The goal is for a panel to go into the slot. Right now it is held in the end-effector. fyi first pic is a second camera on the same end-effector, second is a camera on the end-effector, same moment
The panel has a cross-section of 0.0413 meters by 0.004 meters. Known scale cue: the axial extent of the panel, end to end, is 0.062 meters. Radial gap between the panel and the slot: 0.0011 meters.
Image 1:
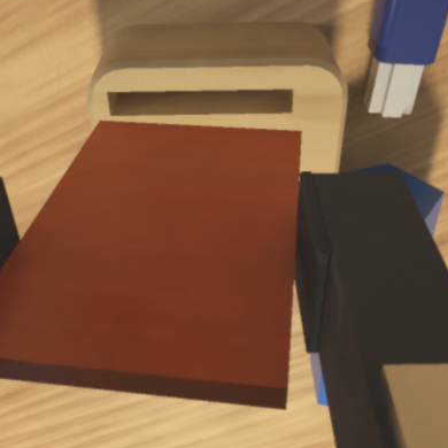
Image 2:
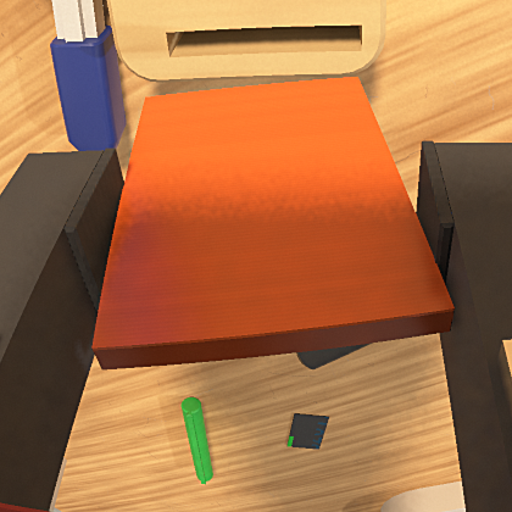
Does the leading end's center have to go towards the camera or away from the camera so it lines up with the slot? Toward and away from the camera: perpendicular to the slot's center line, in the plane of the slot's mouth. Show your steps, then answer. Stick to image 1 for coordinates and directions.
Image 1: leading end at [199, 133], slot at [200, 102]
Image 2: leading end at [252, 94], slot at [262, 40]
Let g be the gap along the axis, d the offset away from image 1's camera, and s the offset to the right in image 1
s ≈ 0.0 mm
In image 1 it looks 6.2 mm out along the axis: 0.42 g + 0.91 d = 6.2
In image 2 it looks 10.6 mm out along the axis: 0.39 g - 0.9 d + 0.21 s = 10.6
Solving: g = 20.8 mm, d = -2.8 mm
=> away
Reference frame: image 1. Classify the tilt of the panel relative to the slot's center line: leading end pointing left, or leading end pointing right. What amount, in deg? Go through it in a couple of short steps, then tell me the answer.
Leading end at [199, 133]
50 mm back along its center line: [137, 310]
If it were straight, that would be at [191, 311]
The difference has a component of 53.9 px left
At about 7.46 px/mm, that's 53.9 / 7.46 = 7.2 mm
Its back end leans asin(7.2 / 50) = 8° that way, so its leading end points right
=> 8 degrees right
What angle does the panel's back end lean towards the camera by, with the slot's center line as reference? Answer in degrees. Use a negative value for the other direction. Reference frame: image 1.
-1
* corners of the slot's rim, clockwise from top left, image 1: [106, 91], [293, 88], [292, 113], [110, 116]
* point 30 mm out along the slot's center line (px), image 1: [197, 169]
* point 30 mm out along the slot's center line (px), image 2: [246, 104]
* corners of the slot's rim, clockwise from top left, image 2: [165, 32], [361, 25], [361, 51], [169, 57]
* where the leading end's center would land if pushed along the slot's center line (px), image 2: [262, 52]
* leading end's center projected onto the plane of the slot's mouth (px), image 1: [201, 91]
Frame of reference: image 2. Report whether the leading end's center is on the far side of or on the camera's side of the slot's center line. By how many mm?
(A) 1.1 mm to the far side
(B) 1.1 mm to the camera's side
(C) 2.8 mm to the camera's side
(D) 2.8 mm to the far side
D
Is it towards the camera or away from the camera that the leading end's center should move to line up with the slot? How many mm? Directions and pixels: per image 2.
2.8 mm towards
